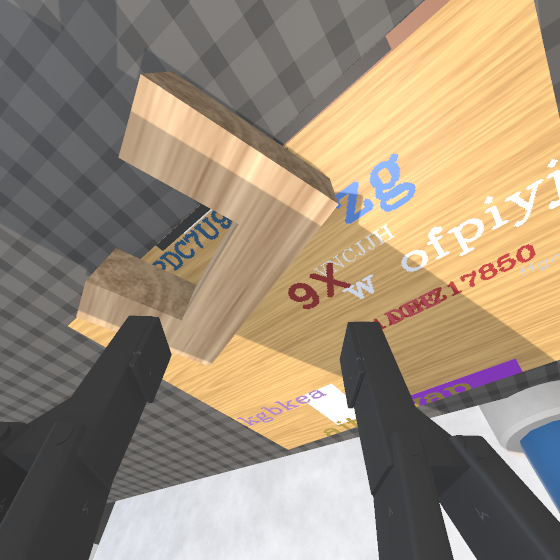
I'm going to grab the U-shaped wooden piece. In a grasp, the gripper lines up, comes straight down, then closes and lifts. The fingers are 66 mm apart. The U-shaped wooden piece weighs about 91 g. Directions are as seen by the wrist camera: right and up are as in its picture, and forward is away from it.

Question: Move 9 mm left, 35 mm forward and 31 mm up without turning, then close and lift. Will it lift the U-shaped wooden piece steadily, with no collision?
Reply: Yes.

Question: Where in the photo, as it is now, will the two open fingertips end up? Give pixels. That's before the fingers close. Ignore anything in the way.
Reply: (177, 259) and (309, 262)

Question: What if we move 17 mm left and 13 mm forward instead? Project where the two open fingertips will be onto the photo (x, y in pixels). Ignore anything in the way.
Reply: (139, 330) and (296, 334)

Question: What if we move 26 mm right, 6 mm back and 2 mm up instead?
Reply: (234, 334) and (422, 339)

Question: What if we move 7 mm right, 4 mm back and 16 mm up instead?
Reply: (180, 295) and (364, 299)

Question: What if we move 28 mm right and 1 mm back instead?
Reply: (242, 336) and (421, 341)

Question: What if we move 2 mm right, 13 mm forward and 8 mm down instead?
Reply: (183, 349) and (341, 354)

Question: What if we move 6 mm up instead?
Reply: (166, 320) and (343, 324)
